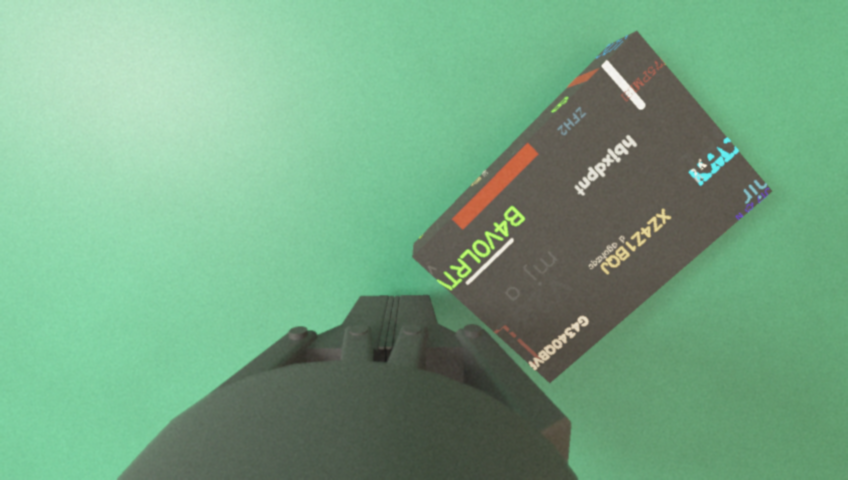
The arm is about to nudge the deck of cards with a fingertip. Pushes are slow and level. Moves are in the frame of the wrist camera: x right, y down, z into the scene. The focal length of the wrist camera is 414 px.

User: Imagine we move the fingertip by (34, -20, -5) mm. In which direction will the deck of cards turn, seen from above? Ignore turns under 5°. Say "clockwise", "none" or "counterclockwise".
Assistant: none

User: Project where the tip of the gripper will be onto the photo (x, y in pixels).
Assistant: (499, 266)

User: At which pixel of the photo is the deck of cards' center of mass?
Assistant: (578, 219)

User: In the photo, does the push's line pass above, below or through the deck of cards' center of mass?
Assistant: Through it

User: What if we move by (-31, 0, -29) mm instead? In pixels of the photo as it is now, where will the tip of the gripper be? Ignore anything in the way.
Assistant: (269, 348)

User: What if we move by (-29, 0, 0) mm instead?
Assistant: (307, 324)

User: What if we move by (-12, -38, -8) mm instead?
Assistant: (355, 209)
